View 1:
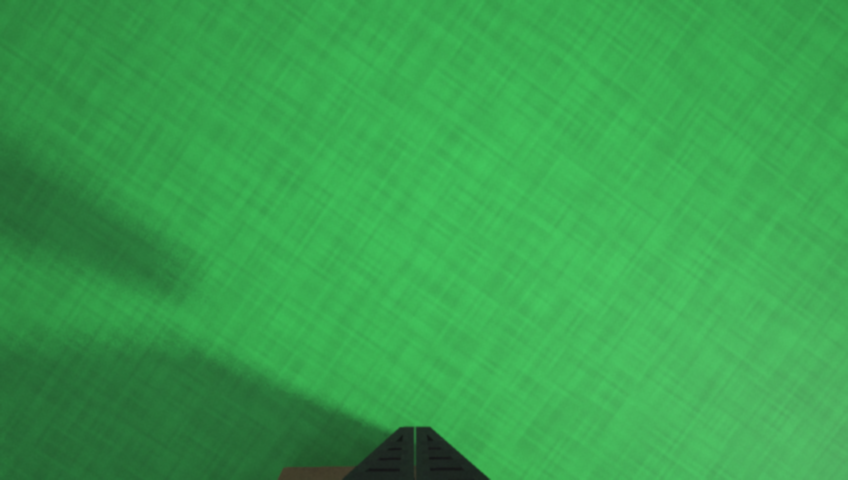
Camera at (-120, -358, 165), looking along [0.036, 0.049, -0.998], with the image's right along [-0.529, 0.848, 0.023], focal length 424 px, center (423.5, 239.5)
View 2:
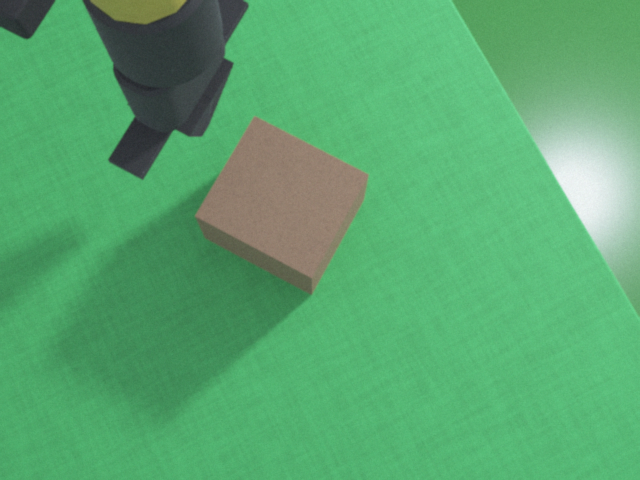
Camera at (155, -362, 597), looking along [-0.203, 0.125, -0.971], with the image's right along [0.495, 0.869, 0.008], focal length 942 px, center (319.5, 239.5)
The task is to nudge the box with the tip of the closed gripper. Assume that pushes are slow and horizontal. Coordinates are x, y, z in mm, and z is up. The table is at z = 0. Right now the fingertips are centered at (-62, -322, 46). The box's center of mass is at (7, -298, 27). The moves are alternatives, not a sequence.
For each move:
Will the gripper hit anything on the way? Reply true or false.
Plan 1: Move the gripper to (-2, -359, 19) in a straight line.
true
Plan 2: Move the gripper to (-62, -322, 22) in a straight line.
false
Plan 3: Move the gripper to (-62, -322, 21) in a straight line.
false
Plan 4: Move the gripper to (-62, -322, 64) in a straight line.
false
